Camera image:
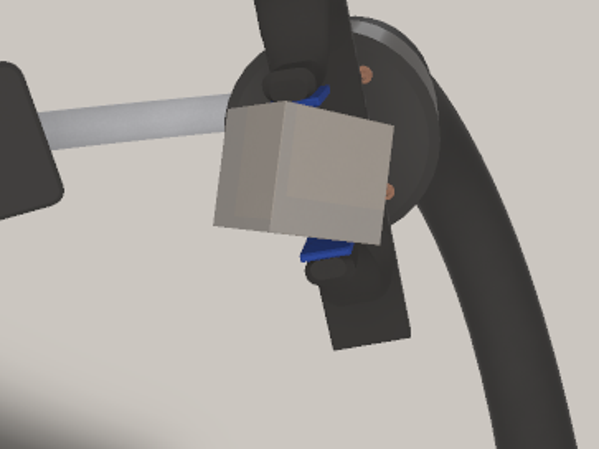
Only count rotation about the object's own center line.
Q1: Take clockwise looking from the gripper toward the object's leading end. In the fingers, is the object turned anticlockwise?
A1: Yes
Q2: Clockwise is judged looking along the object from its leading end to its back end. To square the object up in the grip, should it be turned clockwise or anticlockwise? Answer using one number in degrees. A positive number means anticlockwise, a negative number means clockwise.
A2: 24.3
